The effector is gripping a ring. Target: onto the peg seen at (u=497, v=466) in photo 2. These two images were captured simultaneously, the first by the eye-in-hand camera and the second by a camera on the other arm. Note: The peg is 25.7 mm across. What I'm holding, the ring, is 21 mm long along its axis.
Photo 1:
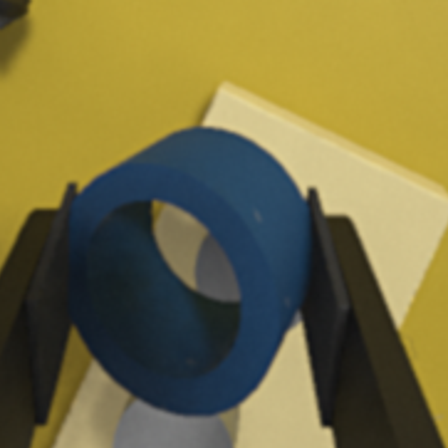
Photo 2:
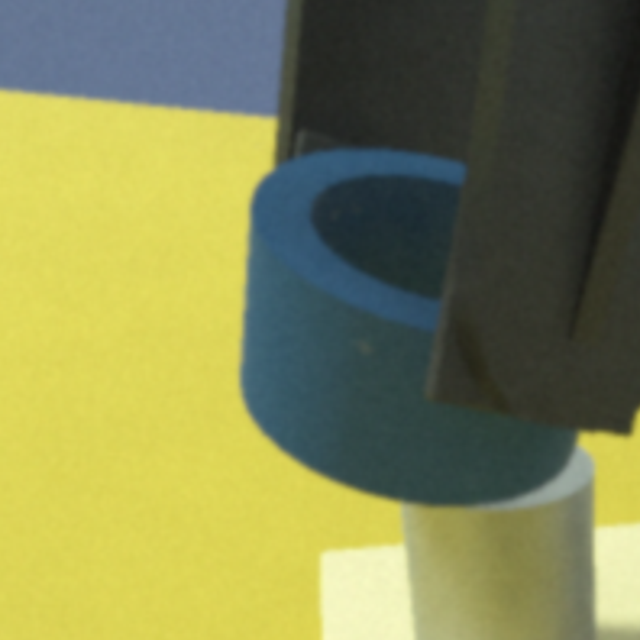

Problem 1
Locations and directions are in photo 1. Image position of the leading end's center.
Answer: [215, 228]
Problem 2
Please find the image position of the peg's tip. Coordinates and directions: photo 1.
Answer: [255, 275]
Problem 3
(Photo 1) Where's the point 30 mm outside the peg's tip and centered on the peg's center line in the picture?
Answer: [245, 367]
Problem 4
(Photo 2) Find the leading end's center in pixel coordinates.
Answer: [414, 403]
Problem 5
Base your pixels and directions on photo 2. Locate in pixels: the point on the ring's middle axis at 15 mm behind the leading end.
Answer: [435, 285]
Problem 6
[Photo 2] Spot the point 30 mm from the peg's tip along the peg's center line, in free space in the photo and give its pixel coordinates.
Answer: [485, 230]
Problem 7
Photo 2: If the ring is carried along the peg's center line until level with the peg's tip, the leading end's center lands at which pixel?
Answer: [424, 513]
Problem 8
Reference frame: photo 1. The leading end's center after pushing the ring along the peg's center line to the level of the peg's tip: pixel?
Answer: [223, 202]
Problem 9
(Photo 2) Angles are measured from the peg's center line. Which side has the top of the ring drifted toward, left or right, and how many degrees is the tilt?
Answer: Right, 13°
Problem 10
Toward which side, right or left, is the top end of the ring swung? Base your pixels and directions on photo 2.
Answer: right
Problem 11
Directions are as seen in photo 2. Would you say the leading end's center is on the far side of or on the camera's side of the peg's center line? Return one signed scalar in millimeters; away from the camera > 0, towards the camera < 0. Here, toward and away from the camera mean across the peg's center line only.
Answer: -12.9
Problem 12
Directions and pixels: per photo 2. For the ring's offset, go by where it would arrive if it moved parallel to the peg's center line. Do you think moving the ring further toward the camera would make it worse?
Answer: Yes
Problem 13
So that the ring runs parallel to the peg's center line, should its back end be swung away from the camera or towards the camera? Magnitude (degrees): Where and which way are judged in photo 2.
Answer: 13° away
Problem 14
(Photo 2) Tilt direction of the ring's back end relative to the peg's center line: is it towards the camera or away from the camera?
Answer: towards
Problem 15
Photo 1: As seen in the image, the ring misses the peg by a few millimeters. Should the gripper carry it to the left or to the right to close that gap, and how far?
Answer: To the right, 9.4 mm
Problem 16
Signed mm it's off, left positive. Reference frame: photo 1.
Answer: 9.4 mm
